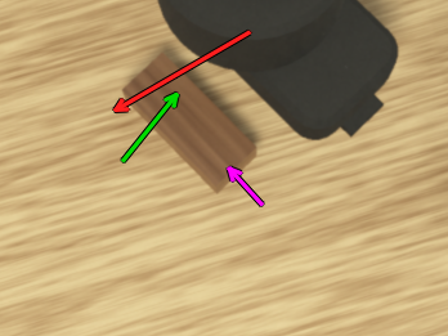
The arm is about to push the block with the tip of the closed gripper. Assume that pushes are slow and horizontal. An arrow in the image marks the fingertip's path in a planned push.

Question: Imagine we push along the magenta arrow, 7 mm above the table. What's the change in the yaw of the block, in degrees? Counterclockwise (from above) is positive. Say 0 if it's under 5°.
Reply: 0
